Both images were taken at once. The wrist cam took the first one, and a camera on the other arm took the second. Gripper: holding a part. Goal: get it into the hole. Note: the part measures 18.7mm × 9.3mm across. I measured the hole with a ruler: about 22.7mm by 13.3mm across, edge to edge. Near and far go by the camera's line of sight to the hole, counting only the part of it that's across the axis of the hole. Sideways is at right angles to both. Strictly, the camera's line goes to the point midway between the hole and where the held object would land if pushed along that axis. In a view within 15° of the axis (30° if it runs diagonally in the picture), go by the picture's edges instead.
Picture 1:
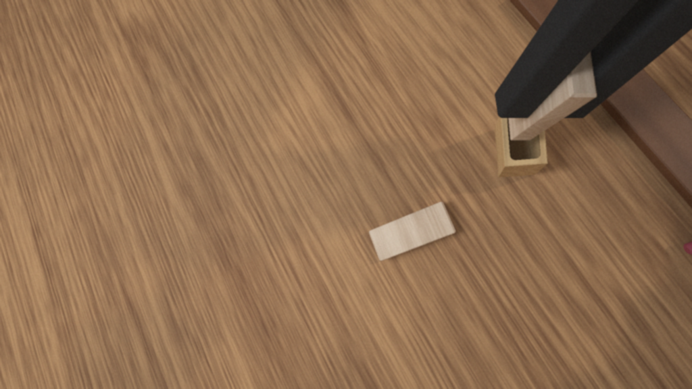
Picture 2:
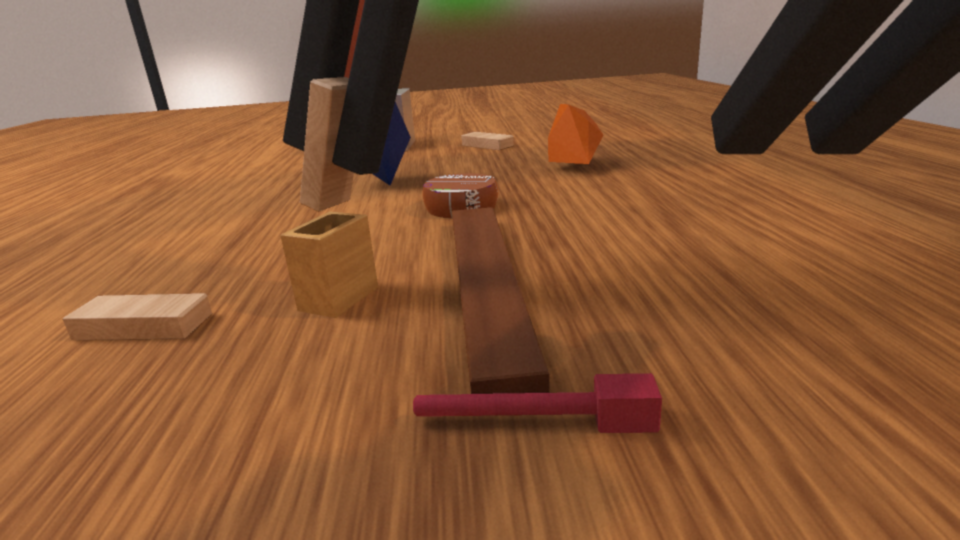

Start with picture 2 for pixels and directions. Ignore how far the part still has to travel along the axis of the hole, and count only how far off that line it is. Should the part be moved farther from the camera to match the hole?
No

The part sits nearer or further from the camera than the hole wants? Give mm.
Further, 6.0 mm.

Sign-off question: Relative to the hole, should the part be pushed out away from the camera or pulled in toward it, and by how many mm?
In toward the camera, 6.0 mm

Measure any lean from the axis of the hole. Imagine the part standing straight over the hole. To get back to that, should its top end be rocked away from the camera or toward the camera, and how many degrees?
Away from the camera, 10 degrees.

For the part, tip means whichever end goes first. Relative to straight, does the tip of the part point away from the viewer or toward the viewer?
away

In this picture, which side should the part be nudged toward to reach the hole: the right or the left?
It should be nudged toward the left.

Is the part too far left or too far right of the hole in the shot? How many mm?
Right, 1.5 mm

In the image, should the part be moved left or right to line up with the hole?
Left

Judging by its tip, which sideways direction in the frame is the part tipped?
Left

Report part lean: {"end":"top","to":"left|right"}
{"end":"top","to":"right"}
